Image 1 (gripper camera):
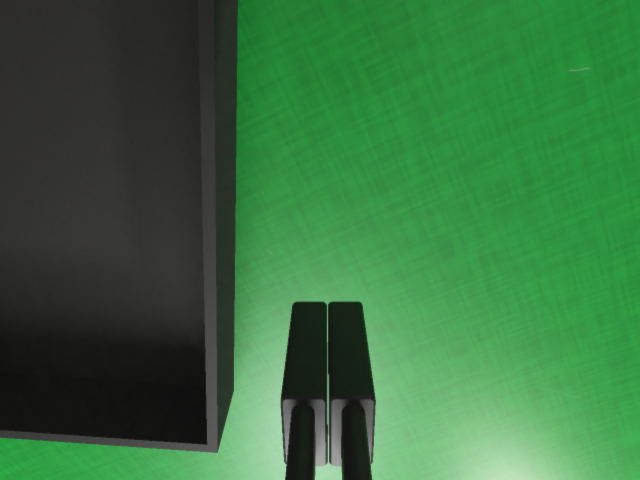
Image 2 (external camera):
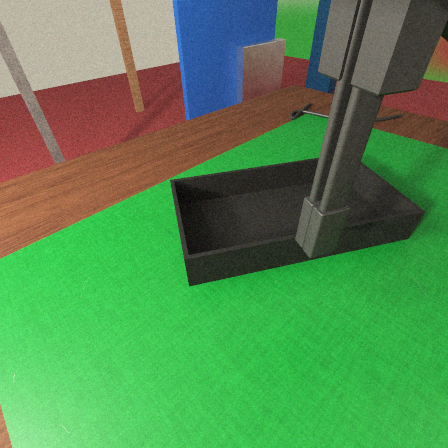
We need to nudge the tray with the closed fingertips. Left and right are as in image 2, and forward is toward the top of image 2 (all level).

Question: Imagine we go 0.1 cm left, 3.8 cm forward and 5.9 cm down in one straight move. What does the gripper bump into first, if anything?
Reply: The tray
